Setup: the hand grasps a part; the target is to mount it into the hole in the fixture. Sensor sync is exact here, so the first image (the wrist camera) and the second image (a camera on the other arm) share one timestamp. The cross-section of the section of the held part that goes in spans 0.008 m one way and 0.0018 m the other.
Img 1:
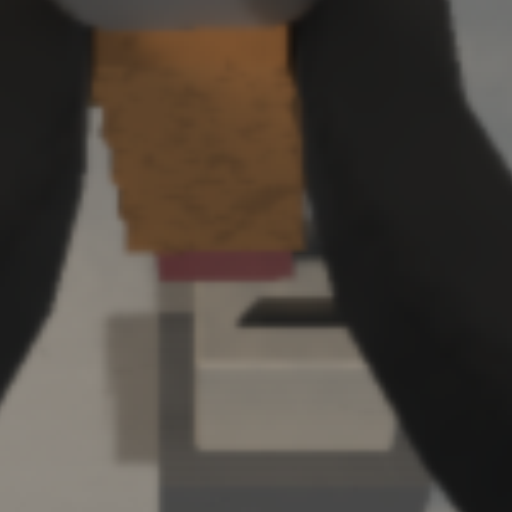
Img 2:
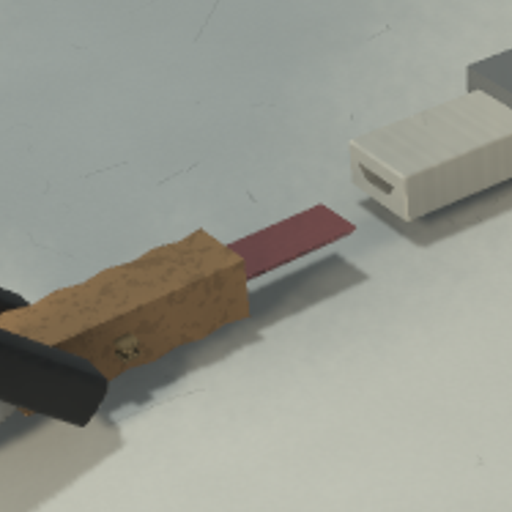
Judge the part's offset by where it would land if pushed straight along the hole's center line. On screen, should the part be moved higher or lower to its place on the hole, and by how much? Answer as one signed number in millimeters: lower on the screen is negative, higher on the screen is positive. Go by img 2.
+2.9 mm
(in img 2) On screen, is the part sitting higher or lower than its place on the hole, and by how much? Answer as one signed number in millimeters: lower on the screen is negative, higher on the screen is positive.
-2.9 mm
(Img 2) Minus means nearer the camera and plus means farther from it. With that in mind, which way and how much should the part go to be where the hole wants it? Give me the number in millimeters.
+3.7 mm
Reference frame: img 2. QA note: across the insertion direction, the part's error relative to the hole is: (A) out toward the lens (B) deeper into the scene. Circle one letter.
A
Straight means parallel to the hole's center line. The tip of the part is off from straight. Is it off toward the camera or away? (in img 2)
away
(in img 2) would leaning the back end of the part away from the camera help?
yes
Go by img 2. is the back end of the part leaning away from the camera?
no
